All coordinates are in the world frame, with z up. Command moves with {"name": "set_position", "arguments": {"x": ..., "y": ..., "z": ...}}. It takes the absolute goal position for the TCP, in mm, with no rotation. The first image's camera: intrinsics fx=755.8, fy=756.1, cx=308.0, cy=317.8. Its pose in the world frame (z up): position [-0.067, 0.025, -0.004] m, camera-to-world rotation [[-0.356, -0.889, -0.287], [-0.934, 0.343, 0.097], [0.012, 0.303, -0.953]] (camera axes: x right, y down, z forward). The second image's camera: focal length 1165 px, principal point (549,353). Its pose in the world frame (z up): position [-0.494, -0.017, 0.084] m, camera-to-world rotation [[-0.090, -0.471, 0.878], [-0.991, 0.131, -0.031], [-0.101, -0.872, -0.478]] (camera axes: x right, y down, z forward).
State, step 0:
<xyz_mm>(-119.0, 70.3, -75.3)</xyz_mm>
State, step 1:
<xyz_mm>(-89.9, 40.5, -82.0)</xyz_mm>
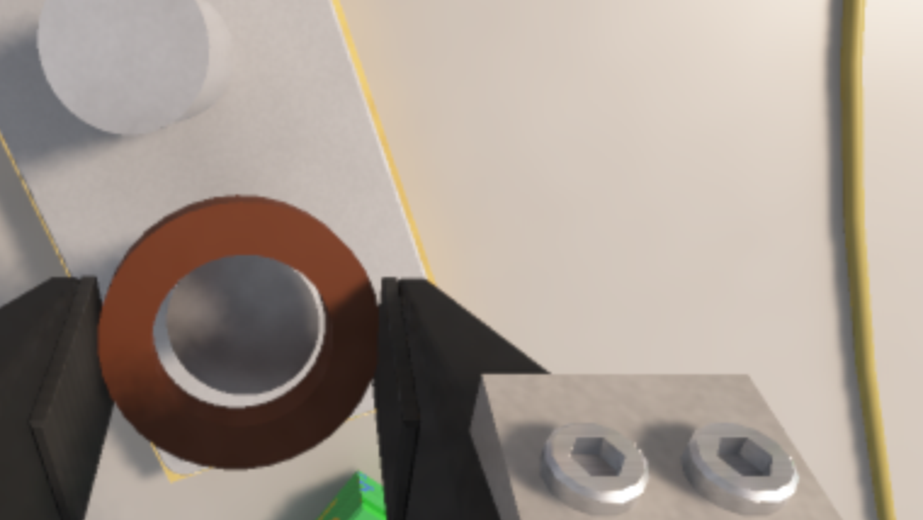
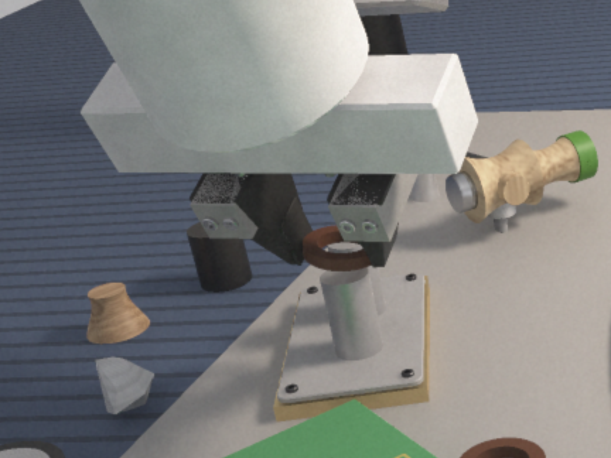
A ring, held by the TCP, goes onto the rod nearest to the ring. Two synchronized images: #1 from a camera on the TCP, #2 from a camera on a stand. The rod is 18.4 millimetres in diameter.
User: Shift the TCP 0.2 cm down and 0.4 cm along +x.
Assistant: {"name": "set_position", "arguments": {"x": -85.9, "y": 40.5, "z": -84.0}}
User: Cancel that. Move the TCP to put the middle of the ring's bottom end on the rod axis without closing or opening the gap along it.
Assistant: {"name": "set_position", "arguments": {"x": -91.8, "y": 41.5, "z": -82.0}}
